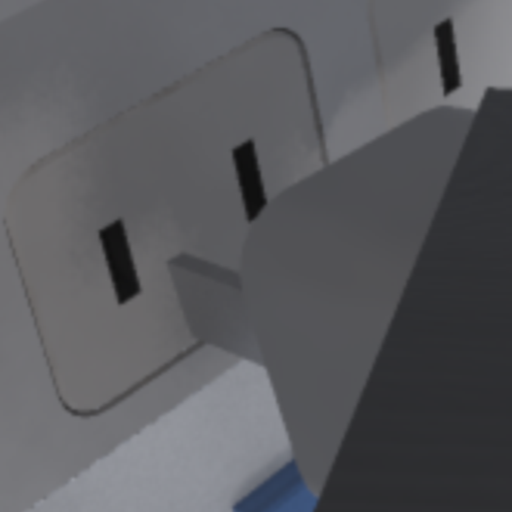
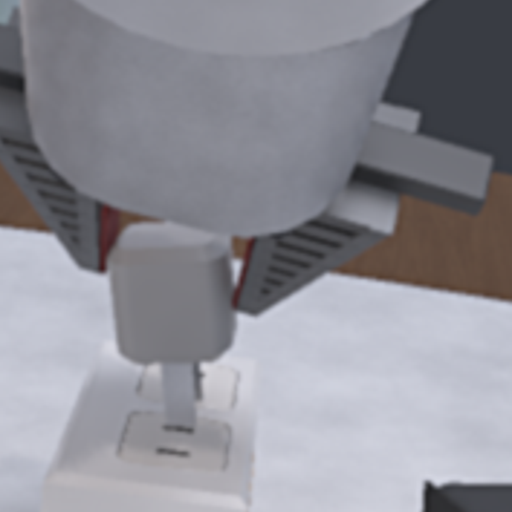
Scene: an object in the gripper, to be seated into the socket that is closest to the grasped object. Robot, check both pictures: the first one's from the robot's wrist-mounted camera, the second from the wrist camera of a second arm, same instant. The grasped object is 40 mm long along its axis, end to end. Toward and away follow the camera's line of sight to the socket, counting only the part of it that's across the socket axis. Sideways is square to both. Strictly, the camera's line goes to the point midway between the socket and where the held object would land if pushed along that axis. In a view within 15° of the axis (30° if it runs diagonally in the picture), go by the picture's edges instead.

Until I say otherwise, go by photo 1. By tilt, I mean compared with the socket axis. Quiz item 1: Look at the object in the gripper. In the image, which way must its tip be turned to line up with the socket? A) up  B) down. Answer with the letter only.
A
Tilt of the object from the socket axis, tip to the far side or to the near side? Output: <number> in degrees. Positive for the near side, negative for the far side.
-10.1
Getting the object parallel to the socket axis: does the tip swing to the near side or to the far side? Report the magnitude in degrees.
Near side, 10.1°
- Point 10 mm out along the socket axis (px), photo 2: (181, 397)
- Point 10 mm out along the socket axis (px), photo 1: (272, 265)
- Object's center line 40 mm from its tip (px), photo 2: (168, 234)
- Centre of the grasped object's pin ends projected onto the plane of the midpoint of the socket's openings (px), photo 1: (202, 226)
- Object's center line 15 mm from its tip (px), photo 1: (376, 296)
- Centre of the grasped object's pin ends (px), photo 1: (253, 253)
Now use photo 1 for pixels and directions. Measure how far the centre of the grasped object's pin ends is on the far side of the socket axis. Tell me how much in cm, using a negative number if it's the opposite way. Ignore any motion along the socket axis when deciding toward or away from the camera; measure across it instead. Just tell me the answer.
+0.18
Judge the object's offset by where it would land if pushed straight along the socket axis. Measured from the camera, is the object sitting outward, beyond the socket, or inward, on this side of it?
Outward
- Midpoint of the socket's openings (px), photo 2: (175, 440)
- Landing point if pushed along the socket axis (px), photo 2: (182, 439)
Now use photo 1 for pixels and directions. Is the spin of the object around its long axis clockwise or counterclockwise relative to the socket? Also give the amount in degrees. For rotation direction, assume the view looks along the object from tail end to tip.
Clockwise, 1.9°
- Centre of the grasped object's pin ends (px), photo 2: (185, 413)
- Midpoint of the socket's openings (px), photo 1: (186, 220)
